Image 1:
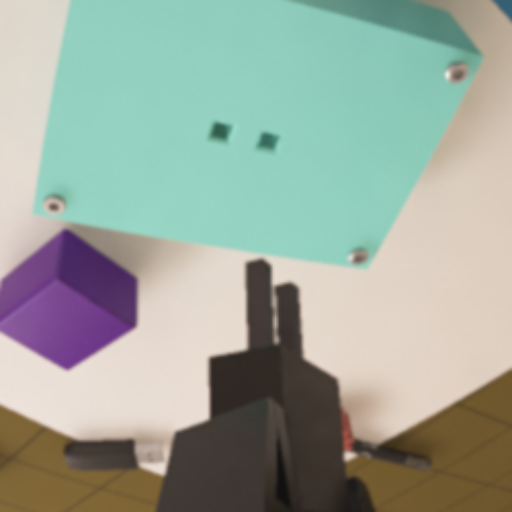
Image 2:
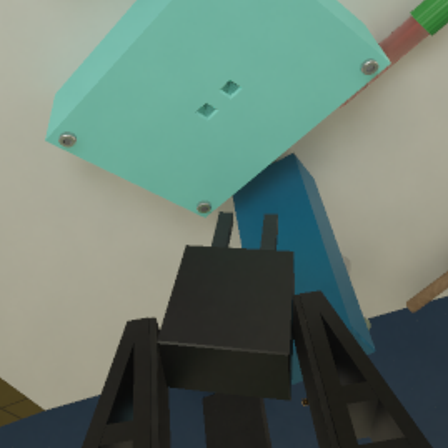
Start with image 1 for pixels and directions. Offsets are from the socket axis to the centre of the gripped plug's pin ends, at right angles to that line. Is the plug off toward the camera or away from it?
toward

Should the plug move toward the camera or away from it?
away

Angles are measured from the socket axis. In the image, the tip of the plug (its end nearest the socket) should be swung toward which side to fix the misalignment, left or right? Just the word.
left

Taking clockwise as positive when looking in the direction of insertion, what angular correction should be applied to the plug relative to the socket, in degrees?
-43°

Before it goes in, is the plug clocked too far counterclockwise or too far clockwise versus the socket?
clockwise

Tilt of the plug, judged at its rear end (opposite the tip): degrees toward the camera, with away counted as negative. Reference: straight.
-19°

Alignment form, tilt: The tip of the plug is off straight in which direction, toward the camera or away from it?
The tip is off straight by 19° toward the camera.

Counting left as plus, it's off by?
-0.9 mm

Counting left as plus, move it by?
0.9 mm

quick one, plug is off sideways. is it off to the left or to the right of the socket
to the right
